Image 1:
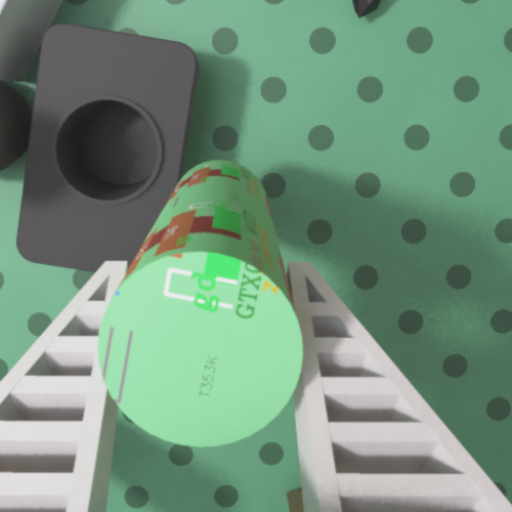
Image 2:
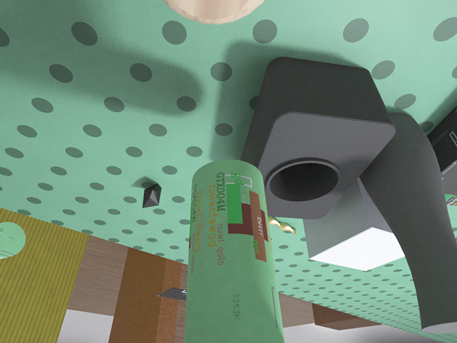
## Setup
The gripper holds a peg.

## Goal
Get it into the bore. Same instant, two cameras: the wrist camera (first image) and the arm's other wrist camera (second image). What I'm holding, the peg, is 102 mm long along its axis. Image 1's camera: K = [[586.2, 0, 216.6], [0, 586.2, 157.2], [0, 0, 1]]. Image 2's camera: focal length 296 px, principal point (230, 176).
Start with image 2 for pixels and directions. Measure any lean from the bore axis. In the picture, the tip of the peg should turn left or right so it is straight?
right
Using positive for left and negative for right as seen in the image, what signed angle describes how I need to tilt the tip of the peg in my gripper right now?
-3°
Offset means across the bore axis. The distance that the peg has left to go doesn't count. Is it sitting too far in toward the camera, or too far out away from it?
Too far in toward the camera
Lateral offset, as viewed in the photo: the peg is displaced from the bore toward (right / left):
Left
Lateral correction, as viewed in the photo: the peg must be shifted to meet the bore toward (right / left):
Right
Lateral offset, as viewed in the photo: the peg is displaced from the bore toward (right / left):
Left
